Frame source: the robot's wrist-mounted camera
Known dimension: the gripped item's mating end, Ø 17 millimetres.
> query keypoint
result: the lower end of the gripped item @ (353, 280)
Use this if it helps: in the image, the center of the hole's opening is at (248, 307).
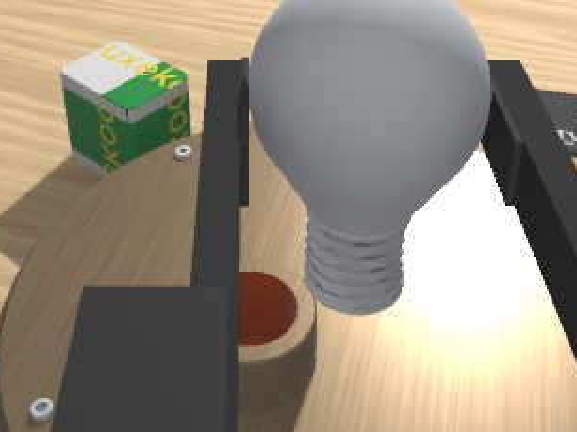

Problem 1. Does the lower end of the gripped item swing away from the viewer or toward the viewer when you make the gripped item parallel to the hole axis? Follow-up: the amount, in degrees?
1.0° away
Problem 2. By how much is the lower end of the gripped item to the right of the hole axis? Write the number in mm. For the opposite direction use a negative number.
18.1
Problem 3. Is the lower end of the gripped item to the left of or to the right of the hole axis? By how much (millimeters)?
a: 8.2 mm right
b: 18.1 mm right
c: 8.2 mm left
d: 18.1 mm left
b
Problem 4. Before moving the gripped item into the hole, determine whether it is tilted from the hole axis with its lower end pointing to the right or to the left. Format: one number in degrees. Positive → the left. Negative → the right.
1.2
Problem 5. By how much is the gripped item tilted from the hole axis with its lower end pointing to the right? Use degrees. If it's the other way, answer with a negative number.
-1.2
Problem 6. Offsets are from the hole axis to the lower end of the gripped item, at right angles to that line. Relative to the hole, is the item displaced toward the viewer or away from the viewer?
Toward the viewer
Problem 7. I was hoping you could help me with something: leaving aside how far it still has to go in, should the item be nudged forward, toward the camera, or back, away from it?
back
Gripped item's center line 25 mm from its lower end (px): (362, 159)
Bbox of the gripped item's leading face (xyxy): [308, 248, 400, 315]
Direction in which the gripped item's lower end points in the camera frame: [0.00, 0.90, 0.44]
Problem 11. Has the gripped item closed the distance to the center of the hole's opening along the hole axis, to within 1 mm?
No
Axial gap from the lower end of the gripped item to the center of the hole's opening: 11.7 mm
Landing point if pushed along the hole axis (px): (351, 330)
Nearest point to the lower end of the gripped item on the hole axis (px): (247, 257)
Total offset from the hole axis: 18.7 mm
